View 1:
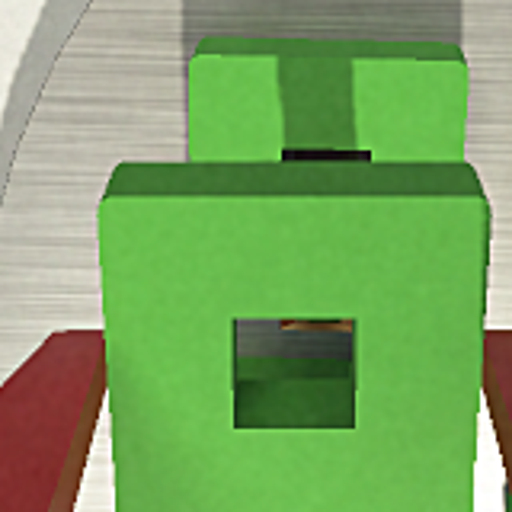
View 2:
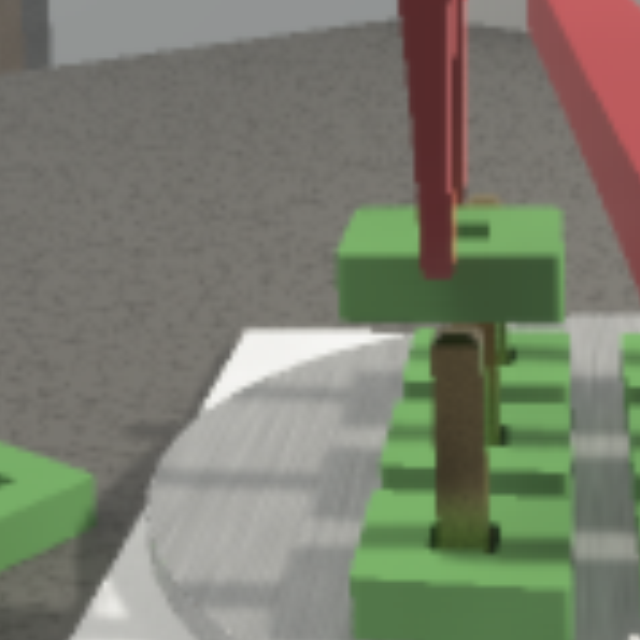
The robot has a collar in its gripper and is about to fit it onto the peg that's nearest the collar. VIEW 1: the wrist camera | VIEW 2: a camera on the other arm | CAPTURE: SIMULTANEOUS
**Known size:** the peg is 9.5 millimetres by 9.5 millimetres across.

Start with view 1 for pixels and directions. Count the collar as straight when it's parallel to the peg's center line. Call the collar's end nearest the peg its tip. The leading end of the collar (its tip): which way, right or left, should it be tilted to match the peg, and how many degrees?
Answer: Right, 2.2°
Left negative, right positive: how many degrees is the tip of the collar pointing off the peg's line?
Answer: -2.2°
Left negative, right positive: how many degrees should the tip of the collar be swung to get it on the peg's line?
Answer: 2.2°
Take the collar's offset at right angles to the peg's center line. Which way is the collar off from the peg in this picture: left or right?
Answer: left
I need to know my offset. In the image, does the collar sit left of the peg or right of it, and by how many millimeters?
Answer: Left of it, 2.7 mm
